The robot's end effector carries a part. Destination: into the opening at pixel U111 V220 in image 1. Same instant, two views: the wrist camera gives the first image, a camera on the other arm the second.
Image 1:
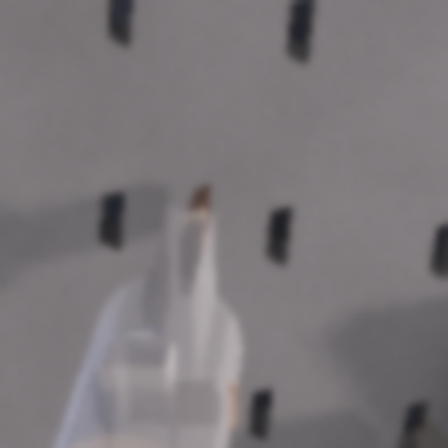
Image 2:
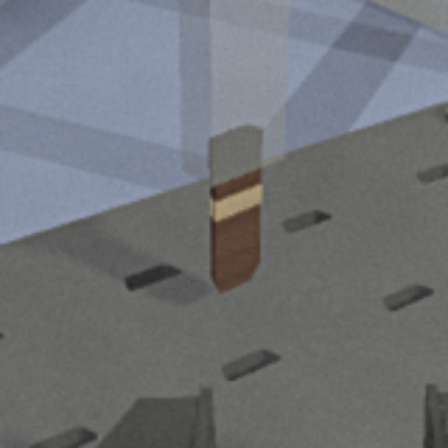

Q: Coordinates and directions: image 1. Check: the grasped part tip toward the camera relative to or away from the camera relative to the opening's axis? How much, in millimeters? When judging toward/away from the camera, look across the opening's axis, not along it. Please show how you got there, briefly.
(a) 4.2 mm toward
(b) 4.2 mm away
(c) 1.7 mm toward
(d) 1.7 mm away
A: Image 1: tip at (204, 206), opening at (111, 220)
Image 2: tip at (232, 284), opening at (150, 276)
Let g be the gap along the axis, d the offset away from image 1's camera, and s the offset to the right in image 1
s ≈ 8.8 mm
In image 1 it looks -3.4 mm out along the axis: 0.37 g + 0.93 d - 0.07 s = -3.4
In image 2 it looks -0.7 mm out along the axis: 0.82 g - 0.28 d - 0.5 s = -0.7
Solving: g = 3.1 mm, d = -4.2 mm
Final answer: a
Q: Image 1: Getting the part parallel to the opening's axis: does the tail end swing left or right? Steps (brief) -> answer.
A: Tip at (204, 206)
30 mm back along its center line: (171, 335)
If it were straight, that would be at (193, 338)
The difference has a component of 22.2 px left
At about 12.2 px/mm, that's 22.2 / 12.2 = 1.8 mm
Its tail end leans asin(1.8 / 30) = 3° that way, so its tip points right
Final answer: right
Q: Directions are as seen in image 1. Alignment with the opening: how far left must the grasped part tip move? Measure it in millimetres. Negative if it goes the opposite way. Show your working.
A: Tip at (204, 206), opening at (111, 220)
Gap along the axis ≈ 3.2 mm
Pushed straight in, it lands at (204, 195)
Its miss has a component of 88.6 px right
Scale that way ≈ 10.1 px/mm
Offset = 88.6 / 10.1 = 8.8 mm
Final answer: +8.8
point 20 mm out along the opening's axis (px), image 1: (94, 302)
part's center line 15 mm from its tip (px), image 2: (233, 143)
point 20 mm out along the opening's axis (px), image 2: (150, 96)
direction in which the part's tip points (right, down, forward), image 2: [-0.05, 0.78, 0.62]
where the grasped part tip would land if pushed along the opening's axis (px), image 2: (231, 310)
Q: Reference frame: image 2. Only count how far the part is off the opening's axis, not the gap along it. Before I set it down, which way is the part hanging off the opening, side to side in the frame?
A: Right
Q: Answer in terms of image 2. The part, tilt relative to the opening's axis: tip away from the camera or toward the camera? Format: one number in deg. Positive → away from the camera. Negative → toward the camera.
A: -3
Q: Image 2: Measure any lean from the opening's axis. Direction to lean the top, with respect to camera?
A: Toward the camera.
